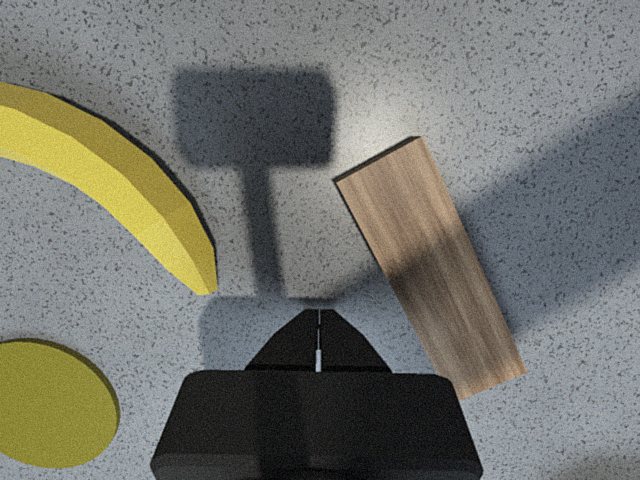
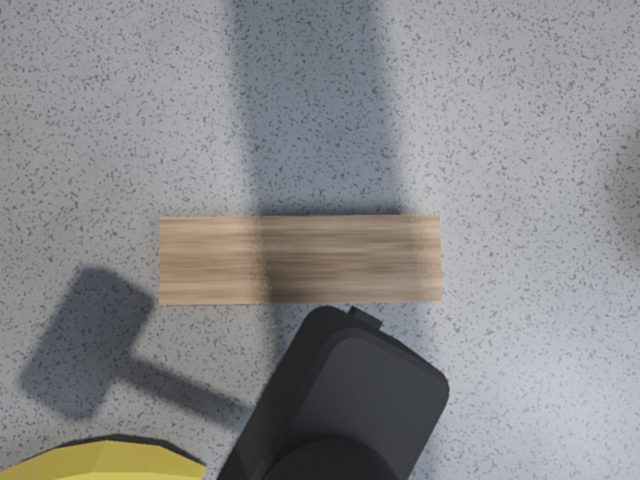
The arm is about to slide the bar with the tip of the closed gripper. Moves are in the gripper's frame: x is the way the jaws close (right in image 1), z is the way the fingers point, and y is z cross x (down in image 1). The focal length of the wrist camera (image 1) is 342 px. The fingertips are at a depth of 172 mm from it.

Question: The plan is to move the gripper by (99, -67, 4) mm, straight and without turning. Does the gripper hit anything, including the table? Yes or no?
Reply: Yes

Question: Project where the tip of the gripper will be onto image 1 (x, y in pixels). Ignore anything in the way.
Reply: (562, 187)

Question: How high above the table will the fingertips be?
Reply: 18 mm
